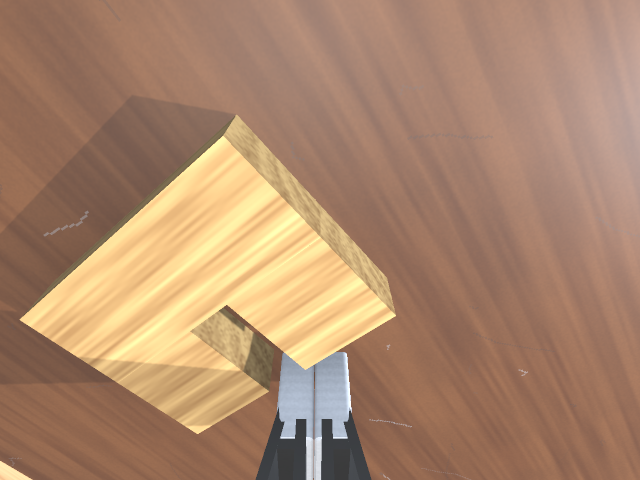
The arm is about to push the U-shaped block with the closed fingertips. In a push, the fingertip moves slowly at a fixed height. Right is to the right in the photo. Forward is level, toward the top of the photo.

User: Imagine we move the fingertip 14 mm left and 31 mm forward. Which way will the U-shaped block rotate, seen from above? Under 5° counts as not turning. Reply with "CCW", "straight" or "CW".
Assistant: CCW
